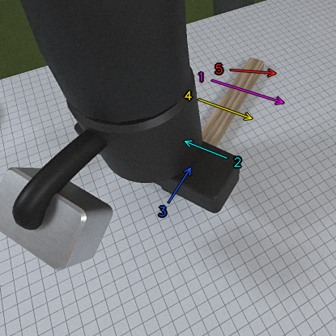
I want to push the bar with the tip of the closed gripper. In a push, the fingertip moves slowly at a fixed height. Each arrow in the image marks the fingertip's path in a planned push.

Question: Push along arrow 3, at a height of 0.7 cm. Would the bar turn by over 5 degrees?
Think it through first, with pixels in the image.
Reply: The push goes from (168, 202) to (190, 168).
In the image, it goes mostly up.
The center of mass is at (226, 111).
The push's line passes through the center of mass.
Pushing up, through the center of mass, slides it with almost no turn.
Answer: No.
